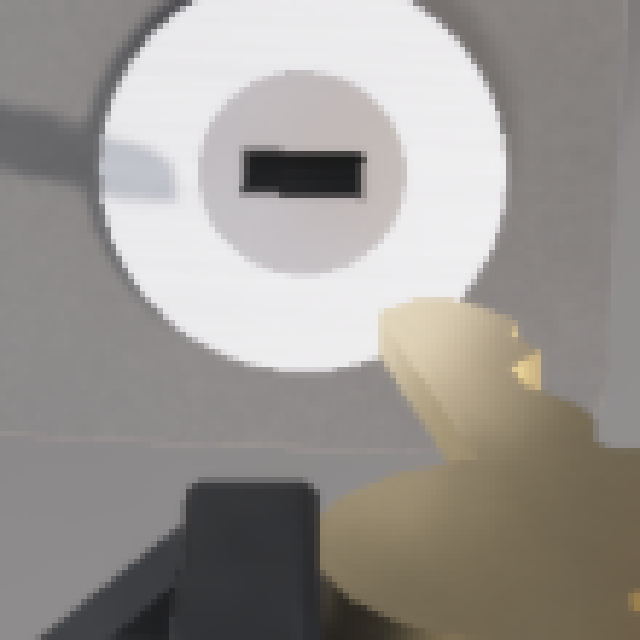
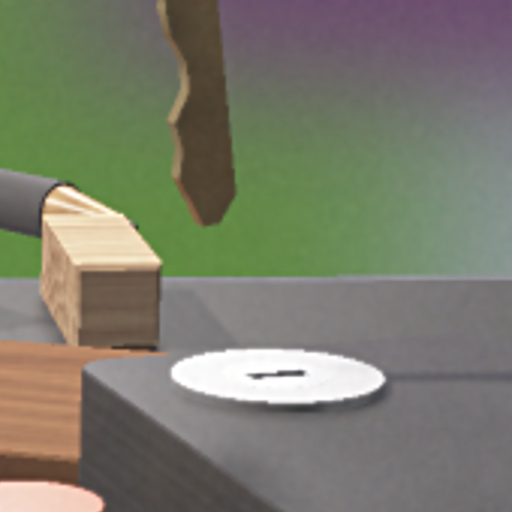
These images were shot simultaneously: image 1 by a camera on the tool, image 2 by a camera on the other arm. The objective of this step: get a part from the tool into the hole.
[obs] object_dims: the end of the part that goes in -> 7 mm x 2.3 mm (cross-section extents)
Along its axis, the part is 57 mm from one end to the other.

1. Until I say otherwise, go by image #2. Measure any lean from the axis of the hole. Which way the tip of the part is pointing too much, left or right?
It points too much to the right.

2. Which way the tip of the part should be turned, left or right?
It should be turned to the left.

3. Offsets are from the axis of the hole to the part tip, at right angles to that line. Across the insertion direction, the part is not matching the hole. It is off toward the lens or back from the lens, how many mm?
Back from the lens, 1 mm.

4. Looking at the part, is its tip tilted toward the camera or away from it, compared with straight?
away

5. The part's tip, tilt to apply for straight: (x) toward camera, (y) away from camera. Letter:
x

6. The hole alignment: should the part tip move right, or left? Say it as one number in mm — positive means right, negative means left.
9
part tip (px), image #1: [432, 317]
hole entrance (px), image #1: [302, 173]
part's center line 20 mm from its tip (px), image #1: [505, 412]
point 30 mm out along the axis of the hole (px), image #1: [284, 280]
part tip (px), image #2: [207, 223]
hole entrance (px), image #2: [277, 374]
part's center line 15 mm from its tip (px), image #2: [195, 97]
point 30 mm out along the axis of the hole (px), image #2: [290, 122]
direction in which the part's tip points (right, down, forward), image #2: [0.15, 0.91, 0.39]
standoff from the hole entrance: 18 mm
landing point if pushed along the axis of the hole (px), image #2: [201, 370]
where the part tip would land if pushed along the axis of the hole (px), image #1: [426, 250]
